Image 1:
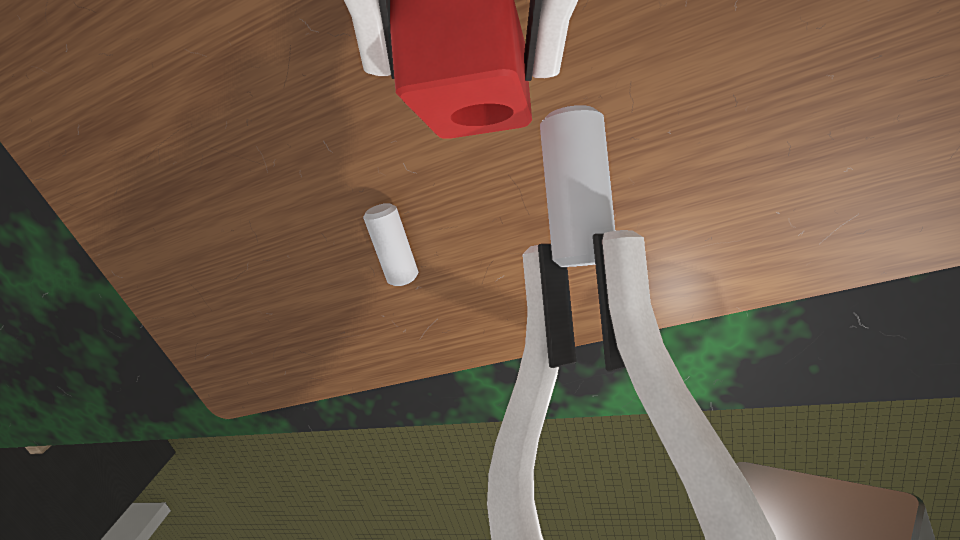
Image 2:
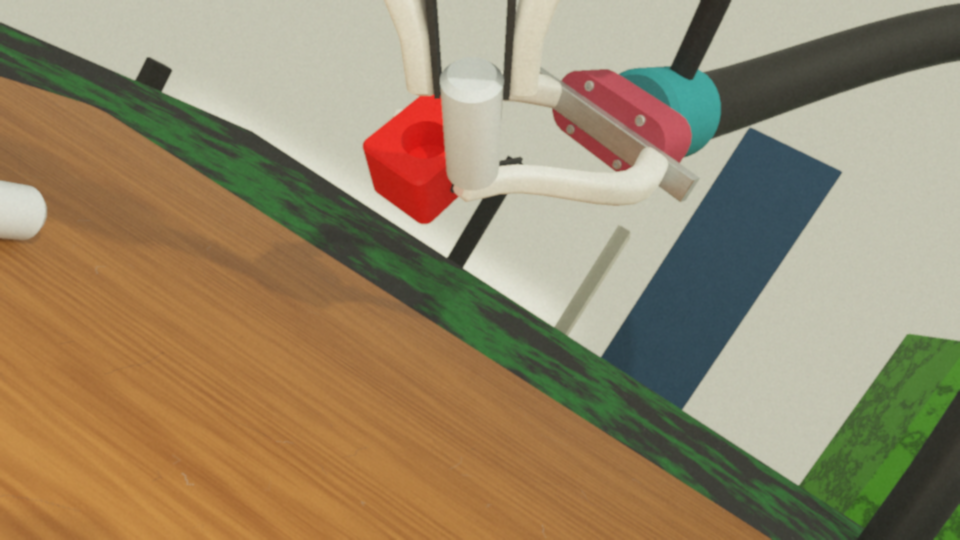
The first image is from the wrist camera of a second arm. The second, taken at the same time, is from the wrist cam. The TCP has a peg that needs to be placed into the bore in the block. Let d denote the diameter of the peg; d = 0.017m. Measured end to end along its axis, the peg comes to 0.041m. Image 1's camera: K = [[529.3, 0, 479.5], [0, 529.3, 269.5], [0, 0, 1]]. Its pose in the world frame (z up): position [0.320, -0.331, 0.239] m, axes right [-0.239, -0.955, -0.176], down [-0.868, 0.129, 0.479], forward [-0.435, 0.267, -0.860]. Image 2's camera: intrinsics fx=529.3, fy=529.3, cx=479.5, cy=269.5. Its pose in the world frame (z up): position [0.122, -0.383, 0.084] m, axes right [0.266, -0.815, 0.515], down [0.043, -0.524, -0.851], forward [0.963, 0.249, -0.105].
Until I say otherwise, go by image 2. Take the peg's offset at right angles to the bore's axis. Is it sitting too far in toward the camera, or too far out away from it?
Too far in toward the camera

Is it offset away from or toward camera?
Toward

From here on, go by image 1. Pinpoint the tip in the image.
[570, 114]

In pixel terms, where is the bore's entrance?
[482, 115]

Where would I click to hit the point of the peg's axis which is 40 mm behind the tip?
[585, 261]

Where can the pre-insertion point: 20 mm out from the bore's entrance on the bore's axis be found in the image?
[488, 187]

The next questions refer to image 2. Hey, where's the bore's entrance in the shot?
[425, 139]

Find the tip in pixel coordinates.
[472, 173]

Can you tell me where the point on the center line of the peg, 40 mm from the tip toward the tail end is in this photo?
[471, 75]

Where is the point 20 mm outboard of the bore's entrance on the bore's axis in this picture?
[420, 95]

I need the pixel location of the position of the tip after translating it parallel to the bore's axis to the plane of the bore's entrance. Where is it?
[472, 178]

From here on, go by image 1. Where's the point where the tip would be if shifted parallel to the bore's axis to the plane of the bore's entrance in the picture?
[569, 105]

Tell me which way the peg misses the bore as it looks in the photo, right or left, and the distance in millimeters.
Right, 23.9 millimeters

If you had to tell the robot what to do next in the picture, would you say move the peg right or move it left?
I'd say move it left.
